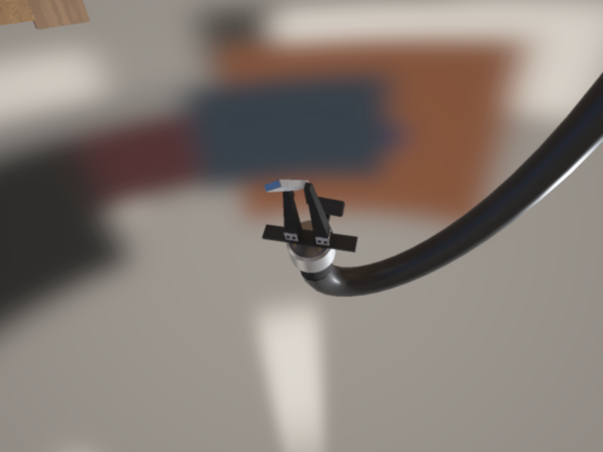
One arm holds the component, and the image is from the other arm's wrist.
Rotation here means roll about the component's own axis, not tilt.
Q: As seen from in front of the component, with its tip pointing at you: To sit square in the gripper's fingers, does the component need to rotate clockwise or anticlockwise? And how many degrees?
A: 23° clockwise
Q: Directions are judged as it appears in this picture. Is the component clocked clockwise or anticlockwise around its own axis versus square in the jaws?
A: anticlockwise
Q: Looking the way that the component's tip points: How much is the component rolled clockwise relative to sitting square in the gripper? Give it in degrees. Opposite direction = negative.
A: 23
